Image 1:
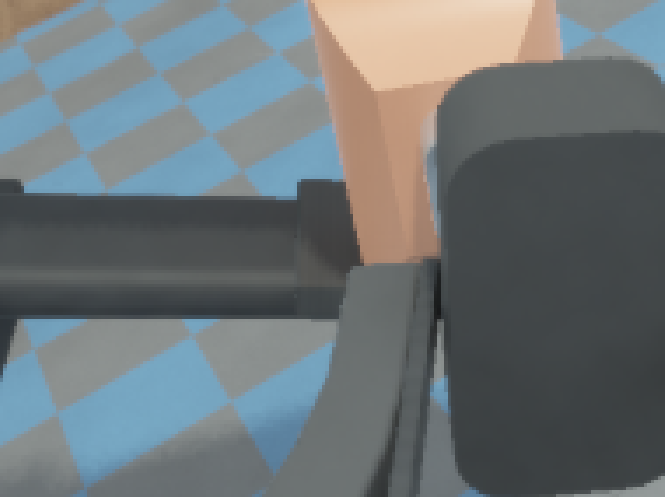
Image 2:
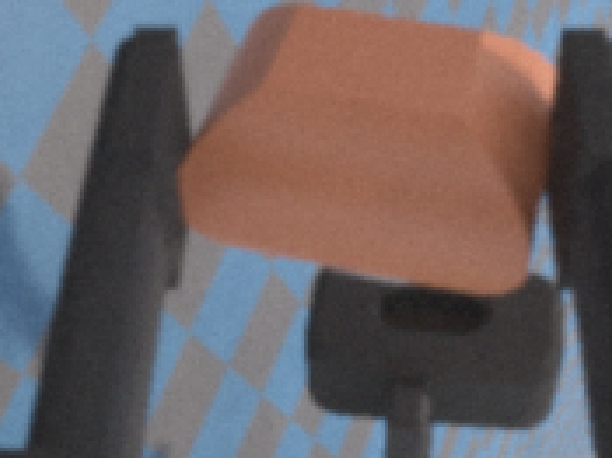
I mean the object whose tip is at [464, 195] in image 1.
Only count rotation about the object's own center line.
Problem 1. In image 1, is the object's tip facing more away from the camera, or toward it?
toward

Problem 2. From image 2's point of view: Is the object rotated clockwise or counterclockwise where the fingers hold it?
clockwise

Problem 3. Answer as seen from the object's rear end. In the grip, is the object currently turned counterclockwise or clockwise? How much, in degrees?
13° clockwise
